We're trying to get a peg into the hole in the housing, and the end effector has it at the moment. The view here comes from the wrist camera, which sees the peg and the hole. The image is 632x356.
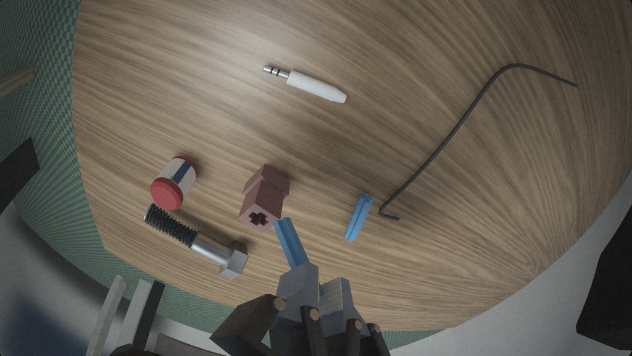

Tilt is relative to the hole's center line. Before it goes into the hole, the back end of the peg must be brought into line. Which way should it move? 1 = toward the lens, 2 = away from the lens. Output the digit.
1
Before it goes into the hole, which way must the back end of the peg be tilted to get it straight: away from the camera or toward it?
The back end must be tilted 12° toward the camera.
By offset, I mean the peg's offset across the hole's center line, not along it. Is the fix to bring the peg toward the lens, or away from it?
Away from the lens, 7.2 mm.
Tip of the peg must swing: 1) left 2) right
2
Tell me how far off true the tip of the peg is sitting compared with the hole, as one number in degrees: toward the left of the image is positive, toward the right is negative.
28°
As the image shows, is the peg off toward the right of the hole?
Yes
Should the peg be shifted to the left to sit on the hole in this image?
Yes
